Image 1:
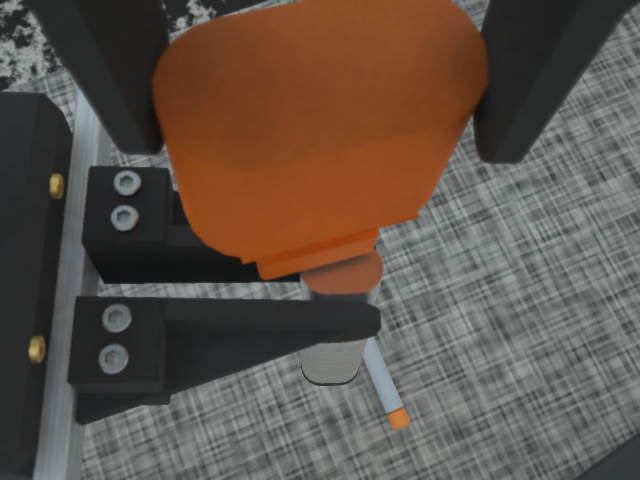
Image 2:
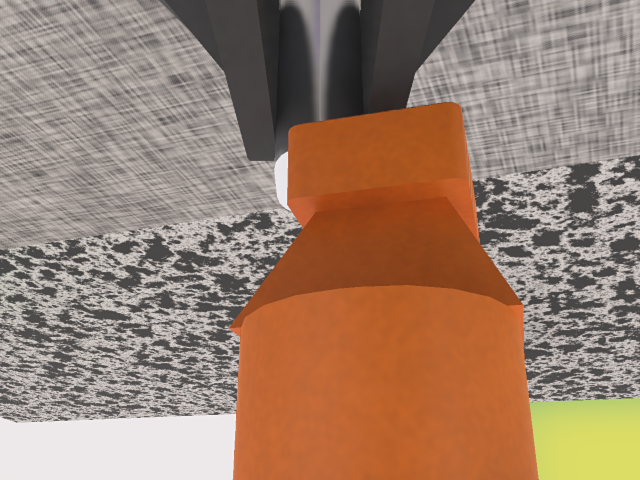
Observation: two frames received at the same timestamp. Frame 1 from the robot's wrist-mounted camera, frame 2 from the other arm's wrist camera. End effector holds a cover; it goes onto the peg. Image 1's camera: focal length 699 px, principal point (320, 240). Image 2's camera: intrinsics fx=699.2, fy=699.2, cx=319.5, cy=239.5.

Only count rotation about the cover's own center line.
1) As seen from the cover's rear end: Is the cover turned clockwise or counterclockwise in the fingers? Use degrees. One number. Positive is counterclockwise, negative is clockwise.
18.2
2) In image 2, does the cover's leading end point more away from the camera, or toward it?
away
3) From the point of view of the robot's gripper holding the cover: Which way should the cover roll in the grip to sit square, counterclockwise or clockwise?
clockwise
